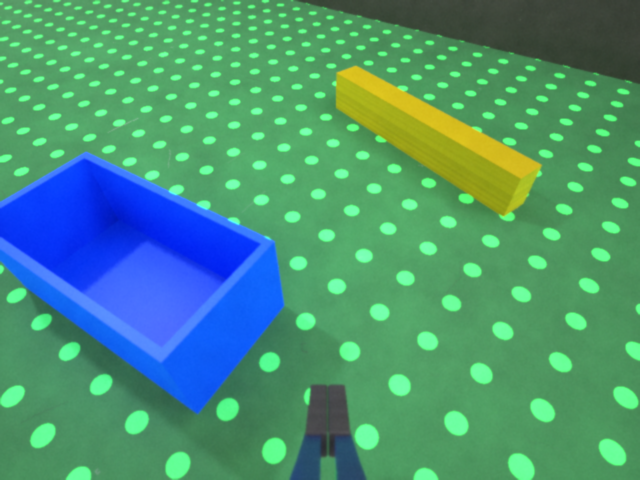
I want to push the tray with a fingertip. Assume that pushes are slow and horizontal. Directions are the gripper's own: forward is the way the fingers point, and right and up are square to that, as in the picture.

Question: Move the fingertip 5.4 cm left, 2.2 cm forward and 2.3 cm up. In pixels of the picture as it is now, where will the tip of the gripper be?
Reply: (197, 316)

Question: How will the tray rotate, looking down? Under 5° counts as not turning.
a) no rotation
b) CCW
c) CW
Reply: a
